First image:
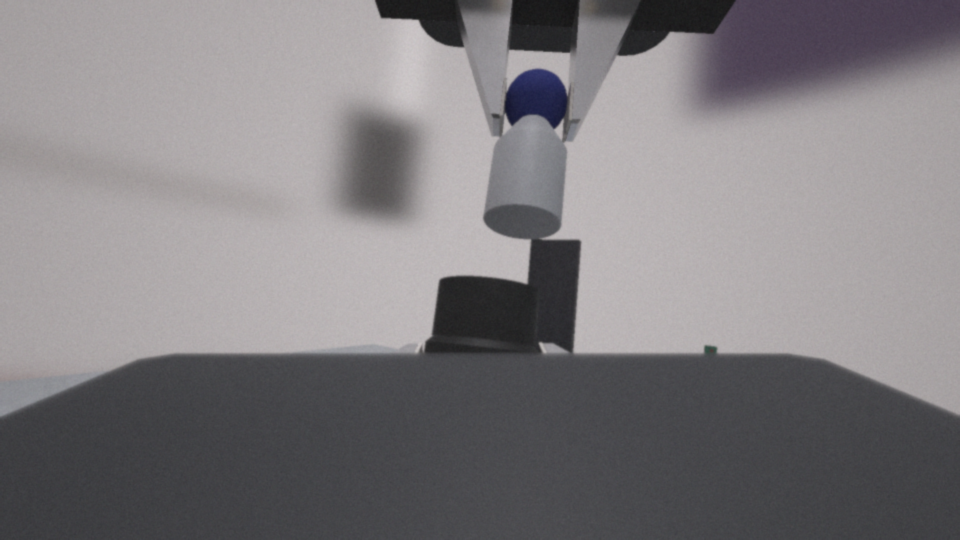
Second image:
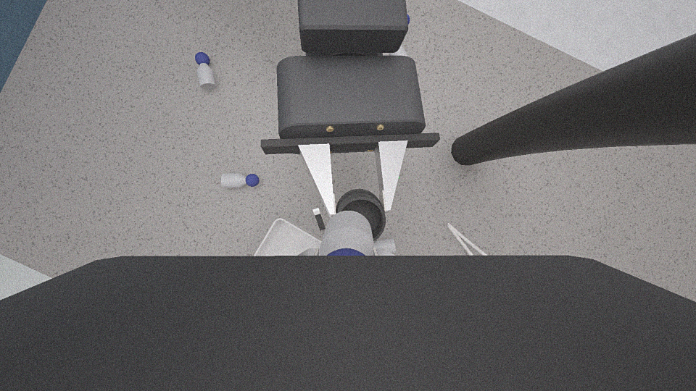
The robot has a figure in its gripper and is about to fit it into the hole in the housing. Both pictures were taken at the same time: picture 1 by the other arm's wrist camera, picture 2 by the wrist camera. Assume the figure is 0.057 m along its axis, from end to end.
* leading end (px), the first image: (521, 224)
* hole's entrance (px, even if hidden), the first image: (488, 287)
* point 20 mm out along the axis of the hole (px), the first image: (495, 224)
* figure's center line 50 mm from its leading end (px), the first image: (536, 95)
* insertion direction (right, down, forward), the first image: [-0.11, 0.97, -0.22]
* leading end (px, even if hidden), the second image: (348, 232)
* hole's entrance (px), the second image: (361, 221)
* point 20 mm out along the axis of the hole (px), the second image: (363, 230)
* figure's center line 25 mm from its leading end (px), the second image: (347, 253)
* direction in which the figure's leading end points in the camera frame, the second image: [0.02, -0.22, 0.97]
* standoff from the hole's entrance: 0.021 m
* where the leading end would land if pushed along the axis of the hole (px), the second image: (347, 222)
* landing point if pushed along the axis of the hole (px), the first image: (515, 290)

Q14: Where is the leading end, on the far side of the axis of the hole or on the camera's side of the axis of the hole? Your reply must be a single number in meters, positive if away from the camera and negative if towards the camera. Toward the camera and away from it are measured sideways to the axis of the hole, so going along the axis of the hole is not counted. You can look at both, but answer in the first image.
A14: 0.001

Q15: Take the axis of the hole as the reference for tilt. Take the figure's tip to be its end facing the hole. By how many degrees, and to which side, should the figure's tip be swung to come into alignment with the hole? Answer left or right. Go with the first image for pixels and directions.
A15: 1.6 degrees, right

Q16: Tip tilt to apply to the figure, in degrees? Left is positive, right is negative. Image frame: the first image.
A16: -1.6°

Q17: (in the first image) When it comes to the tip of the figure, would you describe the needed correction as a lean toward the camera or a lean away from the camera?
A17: Away

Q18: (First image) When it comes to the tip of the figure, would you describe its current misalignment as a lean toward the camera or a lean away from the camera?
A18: Toward
